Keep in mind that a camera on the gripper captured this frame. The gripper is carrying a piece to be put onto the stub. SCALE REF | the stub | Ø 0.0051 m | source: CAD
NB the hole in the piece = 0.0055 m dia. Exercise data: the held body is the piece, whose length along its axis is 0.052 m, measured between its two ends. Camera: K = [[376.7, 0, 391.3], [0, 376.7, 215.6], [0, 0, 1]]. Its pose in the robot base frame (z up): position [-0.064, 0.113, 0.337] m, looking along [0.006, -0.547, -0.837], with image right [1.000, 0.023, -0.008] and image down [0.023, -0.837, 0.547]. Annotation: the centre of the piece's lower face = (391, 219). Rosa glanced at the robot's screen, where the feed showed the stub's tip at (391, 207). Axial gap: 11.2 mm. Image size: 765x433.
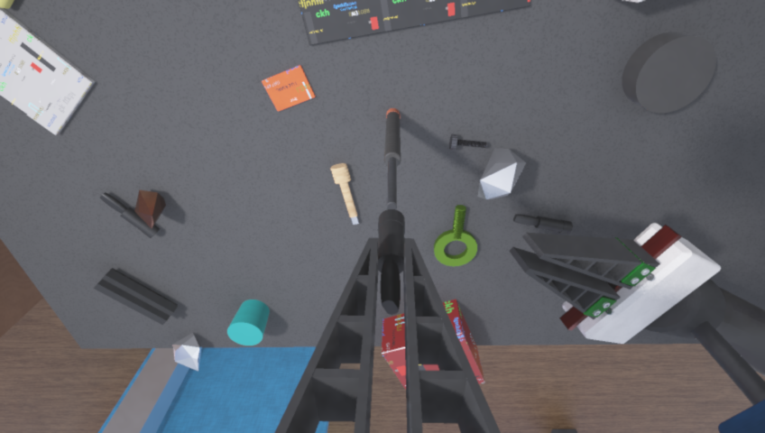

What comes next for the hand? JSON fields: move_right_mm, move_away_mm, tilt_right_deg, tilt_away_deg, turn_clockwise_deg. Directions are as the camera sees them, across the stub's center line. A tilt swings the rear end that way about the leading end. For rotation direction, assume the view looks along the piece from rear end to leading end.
{"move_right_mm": 0.0, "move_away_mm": 0.2, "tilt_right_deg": 0, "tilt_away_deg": 0, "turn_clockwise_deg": 0}

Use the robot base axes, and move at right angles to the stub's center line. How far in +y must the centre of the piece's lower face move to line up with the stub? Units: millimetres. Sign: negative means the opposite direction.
-0.2

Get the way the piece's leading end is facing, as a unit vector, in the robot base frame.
[0.00, 0.01, -1.00]

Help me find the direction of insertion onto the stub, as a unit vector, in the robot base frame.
[0.00, 0.00, -1.00]

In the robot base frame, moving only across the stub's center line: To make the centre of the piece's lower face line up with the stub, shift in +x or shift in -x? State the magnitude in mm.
0.0 mm

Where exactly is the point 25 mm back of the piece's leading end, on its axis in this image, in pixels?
(391, 255)

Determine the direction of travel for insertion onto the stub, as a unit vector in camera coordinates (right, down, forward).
[0.01, -0.55, 0.84]

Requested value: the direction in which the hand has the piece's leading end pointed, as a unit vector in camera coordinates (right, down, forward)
[0.01, -0.55, 0.83]

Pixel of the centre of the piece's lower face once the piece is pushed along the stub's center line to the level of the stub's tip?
(391, 206)

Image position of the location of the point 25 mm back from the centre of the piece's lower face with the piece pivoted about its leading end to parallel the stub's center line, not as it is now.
(391, 255)
